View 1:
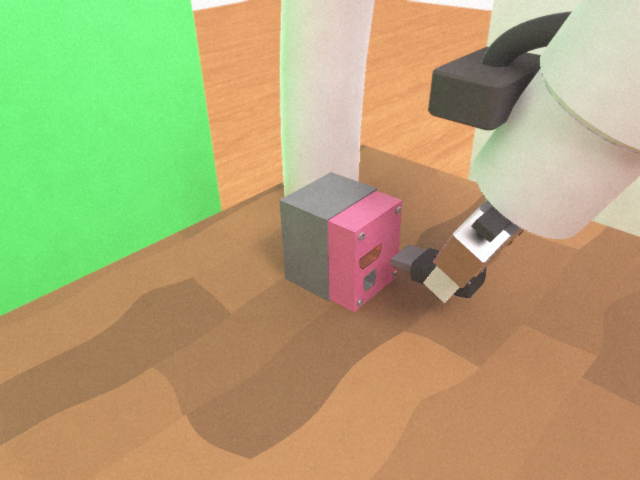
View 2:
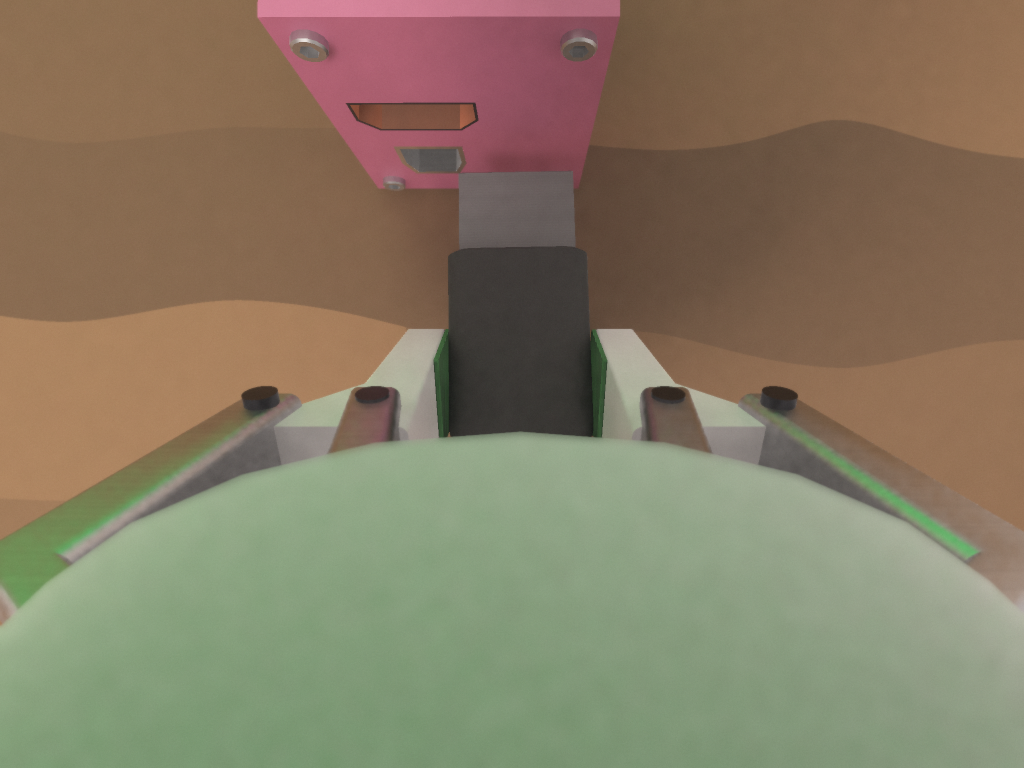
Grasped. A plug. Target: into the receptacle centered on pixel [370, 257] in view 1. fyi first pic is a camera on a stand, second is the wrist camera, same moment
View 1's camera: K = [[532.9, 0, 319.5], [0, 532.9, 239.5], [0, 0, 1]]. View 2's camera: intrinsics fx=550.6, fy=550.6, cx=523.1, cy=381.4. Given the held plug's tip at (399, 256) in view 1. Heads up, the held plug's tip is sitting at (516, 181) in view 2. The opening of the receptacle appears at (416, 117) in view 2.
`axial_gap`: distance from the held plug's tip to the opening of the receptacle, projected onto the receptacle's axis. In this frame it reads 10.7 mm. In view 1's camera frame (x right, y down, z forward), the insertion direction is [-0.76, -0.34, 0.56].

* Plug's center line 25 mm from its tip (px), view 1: (431, 267)
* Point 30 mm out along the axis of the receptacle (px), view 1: (407, 274)
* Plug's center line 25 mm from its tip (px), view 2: (518, 298)
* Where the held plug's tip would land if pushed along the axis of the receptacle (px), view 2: (516, 131)
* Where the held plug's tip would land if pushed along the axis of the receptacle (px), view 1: (386, 251)
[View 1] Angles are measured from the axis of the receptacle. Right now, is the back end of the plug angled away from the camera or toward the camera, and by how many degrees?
Toward the camera, 2 degrees
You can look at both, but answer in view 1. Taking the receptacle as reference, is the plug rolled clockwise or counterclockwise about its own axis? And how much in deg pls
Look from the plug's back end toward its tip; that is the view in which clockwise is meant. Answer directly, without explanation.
1° clockwise
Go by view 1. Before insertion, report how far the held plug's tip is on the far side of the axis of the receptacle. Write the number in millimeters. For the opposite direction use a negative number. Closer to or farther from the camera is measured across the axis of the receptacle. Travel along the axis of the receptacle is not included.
19
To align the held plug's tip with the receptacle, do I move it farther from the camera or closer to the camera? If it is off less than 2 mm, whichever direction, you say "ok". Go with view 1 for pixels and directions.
Closer
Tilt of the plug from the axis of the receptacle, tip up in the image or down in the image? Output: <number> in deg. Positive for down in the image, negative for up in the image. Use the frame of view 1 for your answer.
5
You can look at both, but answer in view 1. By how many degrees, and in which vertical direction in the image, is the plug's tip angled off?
5° down
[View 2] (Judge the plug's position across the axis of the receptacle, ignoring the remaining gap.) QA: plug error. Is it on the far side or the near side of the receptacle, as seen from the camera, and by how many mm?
Far side, 3 mm
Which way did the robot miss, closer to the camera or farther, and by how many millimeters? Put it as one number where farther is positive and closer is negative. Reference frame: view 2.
+3 mm
